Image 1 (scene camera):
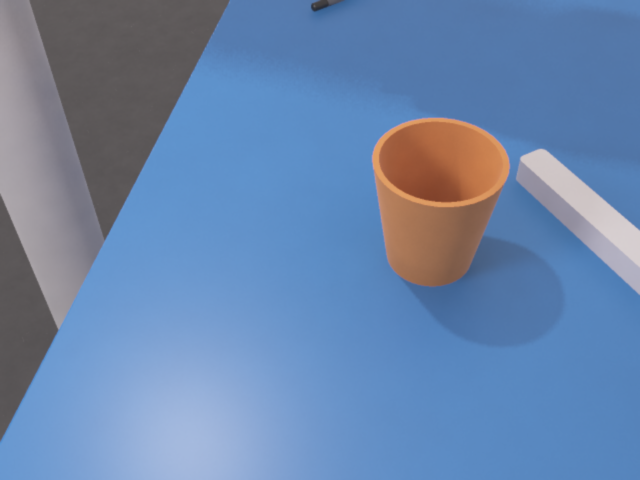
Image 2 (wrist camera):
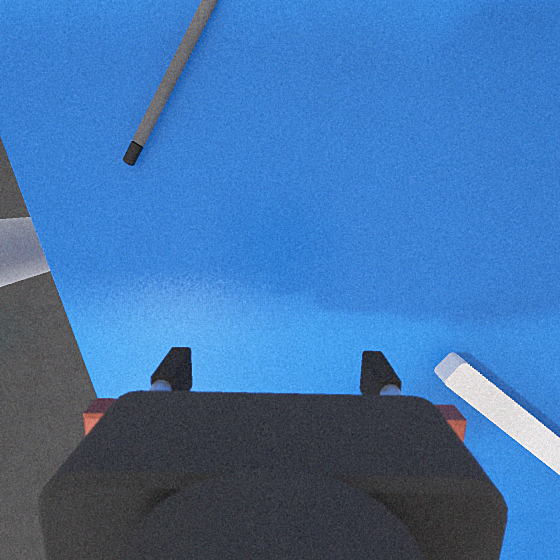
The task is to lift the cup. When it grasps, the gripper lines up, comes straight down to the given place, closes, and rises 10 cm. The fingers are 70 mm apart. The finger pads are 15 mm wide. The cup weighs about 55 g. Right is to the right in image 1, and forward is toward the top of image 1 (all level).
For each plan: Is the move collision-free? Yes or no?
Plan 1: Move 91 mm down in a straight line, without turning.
Yes
